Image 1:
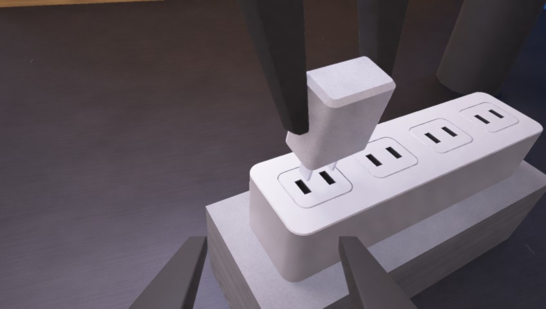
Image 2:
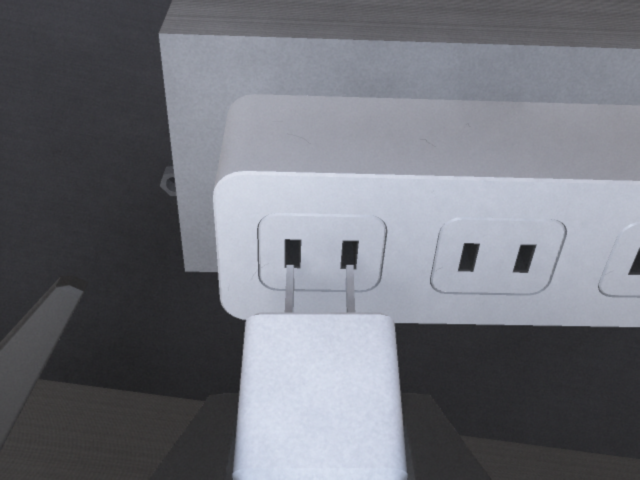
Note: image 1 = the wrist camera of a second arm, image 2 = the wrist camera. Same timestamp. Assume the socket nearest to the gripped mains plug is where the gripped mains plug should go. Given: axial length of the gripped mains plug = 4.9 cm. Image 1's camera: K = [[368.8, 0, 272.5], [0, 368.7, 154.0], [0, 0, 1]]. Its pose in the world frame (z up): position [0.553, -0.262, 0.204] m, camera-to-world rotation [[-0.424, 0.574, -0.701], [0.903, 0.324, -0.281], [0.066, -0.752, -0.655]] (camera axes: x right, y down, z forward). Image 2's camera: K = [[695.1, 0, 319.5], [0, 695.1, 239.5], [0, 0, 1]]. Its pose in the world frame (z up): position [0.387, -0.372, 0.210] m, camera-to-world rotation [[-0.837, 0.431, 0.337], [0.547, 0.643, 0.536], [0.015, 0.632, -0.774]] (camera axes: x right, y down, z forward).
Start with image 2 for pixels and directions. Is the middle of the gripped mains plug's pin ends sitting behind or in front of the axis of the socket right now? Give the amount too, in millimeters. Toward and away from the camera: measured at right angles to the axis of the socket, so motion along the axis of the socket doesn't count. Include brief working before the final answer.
Image 2: tip at (319, 273), socket at (321, 254)
Image 1: tip at (316, 170), socket at (315, 182)
Let g be the gap along the axis, d the offset away from image 2's camera, and s the offset to the right in image 2
s ≈ -0.4 mm
In image 2 it looks 4.0 mm out along the axis: 0.65 g + 0.76 d = 4.0
In image 1 it looks 4.7 mm out along the axis: 0.72 g - 0.49 d + 0.5 s = 4.7
Solving: g = 6.6 mm, d = -0.4 mm
Final answer: 0.4 mm in front
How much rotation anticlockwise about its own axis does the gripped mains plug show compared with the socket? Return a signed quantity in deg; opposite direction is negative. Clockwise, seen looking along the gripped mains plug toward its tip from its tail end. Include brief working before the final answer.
Across its tip, its midline runs from (287, 273) to (352, 273)
Matched to the socket, that would run from (287, 272) to (352, 273)
So it's rolled about 2° anticlockwise
Final answer: 2
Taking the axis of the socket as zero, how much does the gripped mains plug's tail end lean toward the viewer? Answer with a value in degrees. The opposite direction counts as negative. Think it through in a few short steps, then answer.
If it were straight, the gripped mains plug would be seen about 42° from end-on
It's seen about 51° from end-on
Its tail end leans 51 - 42 = 9° away from the viewer, so its tip points toward the viewer
Final answer: -9
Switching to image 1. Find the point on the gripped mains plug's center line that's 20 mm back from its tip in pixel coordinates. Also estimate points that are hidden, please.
(328, 138)
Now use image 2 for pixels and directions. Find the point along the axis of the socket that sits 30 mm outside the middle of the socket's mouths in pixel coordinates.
(323, 356)
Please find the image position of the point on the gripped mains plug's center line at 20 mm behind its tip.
(319, 352)
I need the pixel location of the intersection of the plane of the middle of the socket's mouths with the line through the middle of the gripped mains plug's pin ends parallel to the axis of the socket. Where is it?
(319, 253)
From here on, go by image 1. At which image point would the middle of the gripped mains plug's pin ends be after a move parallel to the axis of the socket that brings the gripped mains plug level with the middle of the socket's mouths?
(314, 181)
